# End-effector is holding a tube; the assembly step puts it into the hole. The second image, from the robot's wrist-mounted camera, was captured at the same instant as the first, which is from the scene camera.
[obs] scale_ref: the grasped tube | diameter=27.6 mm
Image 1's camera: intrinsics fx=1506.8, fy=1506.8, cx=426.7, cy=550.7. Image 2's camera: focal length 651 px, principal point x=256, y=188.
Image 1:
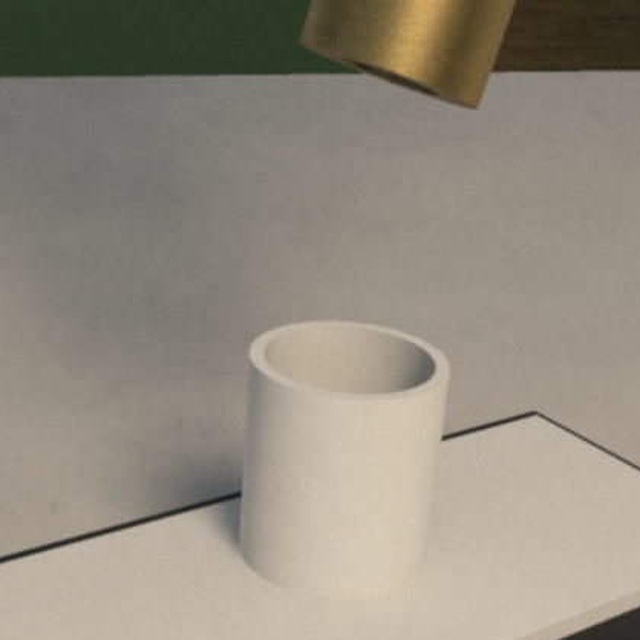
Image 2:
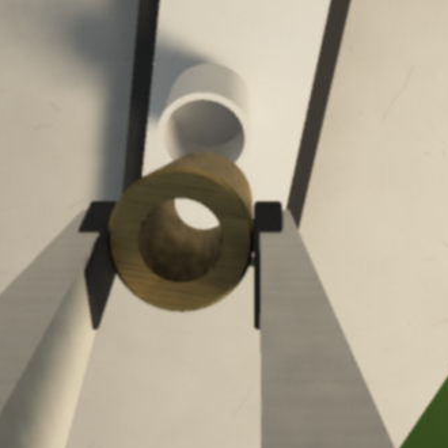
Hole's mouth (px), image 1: x=350, y=358
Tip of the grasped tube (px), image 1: x=388, y=76
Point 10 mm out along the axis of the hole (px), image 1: x=355, y=300
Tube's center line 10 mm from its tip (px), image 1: x=411, y=7
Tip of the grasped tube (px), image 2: x=203, y=201
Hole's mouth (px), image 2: x=204, y=138
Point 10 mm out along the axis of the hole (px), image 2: x=202, y=149
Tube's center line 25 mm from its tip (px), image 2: x=196, y=213
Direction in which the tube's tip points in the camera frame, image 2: [-0.01, -0.10, 0.99]
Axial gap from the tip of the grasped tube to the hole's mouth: 45.4 mm
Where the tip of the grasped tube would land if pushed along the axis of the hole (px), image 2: x=212, y=139
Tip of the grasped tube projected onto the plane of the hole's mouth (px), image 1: x=361, y=365
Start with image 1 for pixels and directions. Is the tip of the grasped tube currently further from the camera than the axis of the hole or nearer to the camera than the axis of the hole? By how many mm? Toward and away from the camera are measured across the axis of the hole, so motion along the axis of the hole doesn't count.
Nearer, 2.3 mm
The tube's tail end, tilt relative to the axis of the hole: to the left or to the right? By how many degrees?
Right, 14 degrees
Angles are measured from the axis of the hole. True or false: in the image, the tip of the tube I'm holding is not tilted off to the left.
False
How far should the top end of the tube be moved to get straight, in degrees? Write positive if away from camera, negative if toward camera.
-16°
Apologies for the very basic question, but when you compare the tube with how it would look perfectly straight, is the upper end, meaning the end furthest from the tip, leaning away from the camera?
Yes
